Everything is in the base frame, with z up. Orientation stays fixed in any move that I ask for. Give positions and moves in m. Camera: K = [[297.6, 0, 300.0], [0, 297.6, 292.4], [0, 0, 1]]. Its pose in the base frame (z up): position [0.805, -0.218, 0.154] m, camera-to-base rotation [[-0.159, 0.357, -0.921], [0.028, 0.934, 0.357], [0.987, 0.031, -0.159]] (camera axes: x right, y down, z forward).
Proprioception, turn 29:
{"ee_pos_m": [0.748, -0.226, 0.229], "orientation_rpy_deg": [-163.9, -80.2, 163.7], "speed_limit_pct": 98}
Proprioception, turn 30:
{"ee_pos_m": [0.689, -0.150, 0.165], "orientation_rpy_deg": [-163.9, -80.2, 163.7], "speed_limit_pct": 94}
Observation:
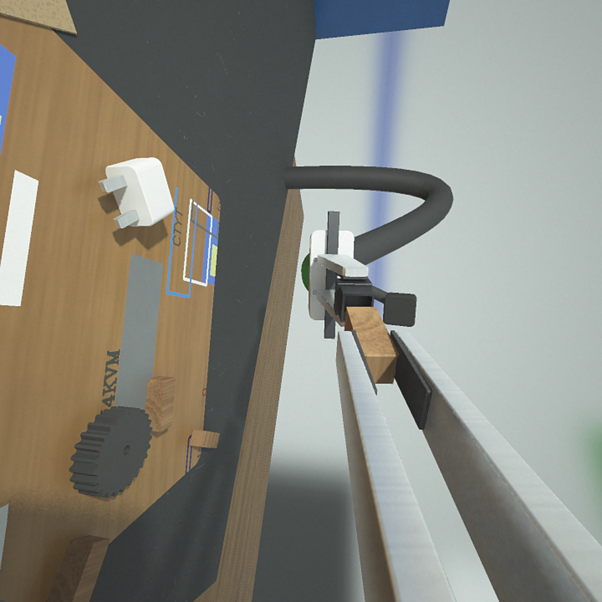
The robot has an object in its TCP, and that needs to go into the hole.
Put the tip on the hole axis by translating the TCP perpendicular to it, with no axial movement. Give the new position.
[0.689, -0.149, 0.167]
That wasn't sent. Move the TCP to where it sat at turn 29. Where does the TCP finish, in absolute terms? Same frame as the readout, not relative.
[0.748, -0.226, 0.229]
